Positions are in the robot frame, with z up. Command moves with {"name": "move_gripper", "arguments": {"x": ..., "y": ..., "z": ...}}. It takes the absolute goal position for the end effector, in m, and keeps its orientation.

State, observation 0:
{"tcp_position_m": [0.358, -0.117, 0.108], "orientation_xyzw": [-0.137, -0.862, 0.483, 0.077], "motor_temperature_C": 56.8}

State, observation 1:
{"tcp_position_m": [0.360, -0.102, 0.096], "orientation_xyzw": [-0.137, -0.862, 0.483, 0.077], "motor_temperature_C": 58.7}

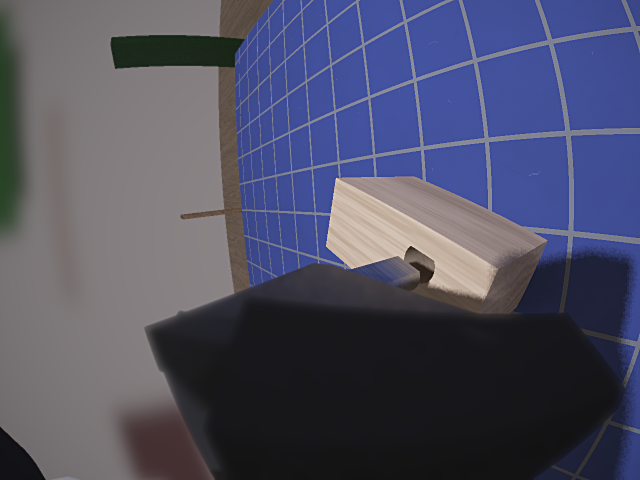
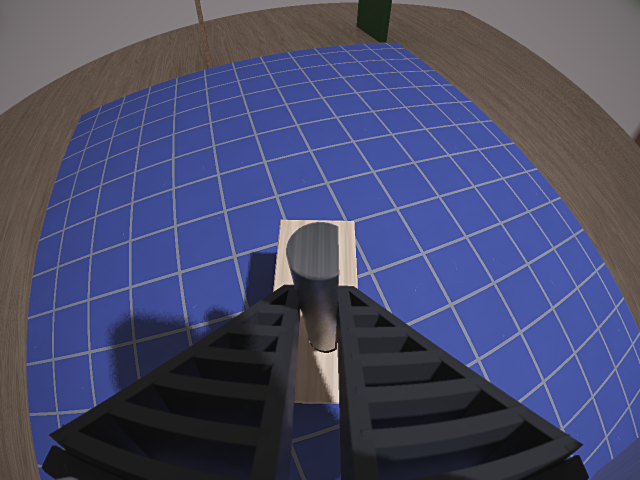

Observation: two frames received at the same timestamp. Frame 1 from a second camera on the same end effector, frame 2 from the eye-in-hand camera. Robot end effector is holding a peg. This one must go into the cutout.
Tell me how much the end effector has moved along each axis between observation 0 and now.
[0.002, 0.015, -0.012]
